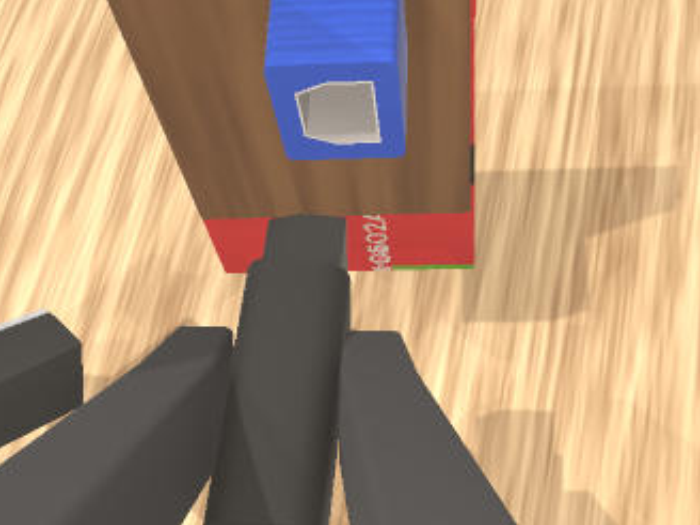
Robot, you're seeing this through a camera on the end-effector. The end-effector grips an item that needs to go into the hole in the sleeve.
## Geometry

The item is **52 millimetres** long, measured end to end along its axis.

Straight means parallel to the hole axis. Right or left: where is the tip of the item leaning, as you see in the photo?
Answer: right
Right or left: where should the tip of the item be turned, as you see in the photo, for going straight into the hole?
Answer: left
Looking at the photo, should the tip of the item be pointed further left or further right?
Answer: It should be pointed further left.
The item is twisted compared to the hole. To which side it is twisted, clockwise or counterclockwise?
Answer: Clockwise
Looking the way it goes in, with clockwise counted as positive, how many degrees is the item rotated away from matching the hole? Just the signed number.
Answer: +6
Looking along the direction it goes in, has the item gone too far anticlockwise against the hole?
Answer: No
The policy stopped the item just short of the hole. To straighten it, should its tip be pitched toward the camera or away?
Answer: Its tip should be pitched toward the camera.
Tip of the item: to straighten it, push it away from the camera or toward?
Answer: Toward
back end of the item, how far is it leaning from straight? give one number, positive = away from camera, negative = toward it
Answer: -5°
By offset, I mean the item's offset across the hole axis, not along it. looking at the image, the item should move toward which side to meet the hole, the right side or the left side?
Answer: the right side
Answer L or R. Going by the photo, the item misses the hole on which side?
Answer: L
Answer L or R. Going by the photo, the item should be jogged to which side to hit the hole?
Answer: R
